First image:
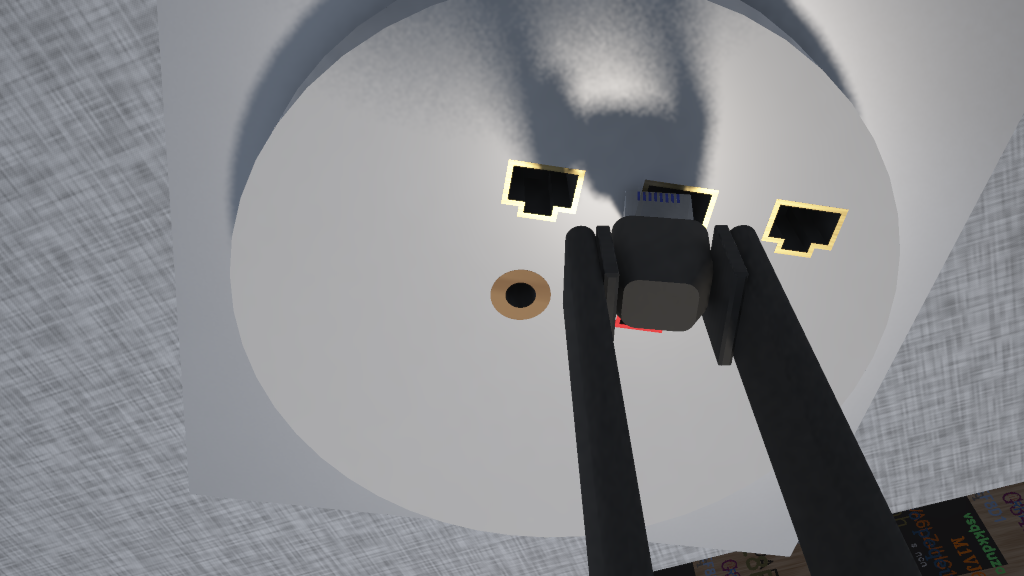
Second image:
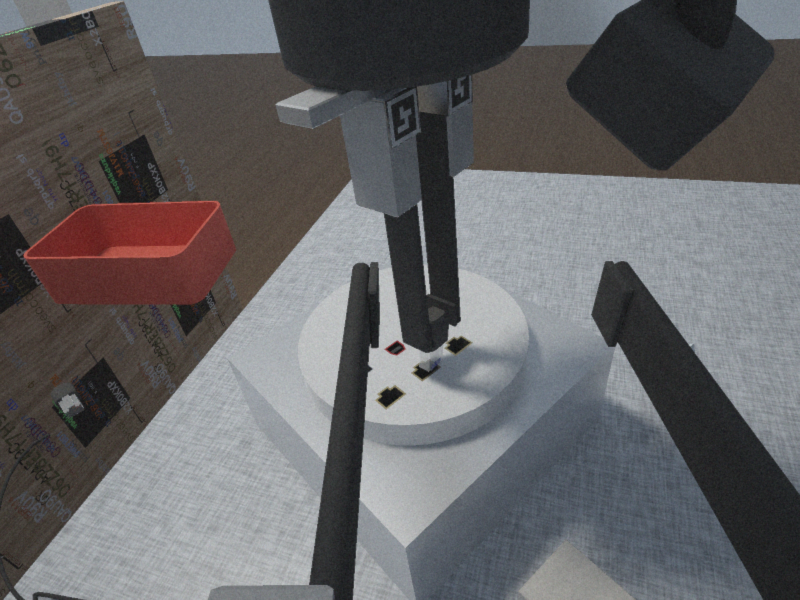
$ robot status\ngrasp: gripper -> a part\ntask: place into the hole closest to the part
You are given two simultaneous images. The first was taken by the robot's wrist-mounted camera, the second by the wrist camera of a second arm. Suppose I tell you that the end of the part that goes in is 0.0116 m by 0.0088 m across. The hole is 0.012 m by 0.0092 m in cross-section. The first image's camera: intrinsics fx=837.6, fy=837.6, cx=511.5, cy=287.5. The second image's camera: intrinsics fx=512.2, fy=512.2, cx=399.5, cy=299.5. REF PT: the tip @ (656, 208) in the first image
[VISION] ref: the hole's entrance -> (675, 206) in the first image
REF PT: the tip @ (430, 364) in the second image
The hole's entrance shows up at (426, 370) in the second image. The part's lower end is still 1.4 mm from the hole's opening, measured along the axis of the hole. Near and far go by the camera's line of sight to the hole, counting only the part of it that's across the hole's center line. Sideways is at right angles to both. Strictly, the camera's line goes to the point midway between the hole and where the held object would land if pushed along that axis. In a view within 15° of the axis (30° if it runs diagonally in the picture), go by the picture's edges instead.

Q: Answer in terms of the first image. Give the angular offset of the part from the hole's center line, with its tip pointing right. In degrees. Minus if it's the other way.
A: +7
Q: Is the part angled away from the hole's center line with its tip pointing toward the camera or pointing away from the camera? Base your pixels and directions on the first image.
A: away
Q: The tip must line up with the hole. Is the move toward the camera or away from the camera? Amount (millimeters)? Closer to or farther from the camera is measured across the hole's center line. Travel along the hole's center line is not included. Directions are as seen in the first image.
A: away, 2 mm
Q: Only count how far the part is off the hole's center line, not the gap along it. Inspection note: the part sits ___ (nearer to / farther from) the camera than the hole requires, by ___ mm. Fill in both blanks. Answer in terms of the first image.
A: Nearer to, 2 mm
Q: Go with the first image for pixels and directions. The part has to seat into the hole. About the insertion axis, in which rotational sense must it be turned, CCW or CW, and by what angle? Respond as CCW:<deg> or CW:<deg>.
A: CW:9
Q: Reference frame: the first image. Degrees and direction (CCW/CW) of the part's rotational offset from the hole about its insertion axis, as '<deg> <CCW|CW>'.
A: 9 CCW
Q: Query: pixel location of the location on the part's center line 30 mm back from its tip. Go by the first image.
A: (659, 296)
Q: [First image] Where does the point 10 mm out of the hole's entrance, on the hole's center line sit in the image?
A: (685, 233)
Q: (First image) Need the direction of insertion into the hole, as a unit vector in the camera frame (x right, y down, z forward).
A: [-0.01, -0.55, 0.83]
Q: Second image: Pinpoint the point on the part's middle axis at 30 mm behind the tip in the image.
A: (432, 318)
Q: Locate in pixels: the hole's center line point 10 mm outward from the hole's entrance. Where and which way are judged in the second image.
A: (424, 356)
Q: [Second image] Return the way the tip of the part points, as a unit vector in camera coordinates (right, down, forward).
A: [0.00, 0.83, 0.55]
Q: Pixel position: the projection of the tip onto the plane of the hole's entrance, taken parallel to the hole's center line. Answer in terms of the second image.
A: (430, 365)
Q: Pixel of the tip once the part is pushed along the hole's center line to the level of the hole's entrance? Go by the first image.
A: (654, 204)
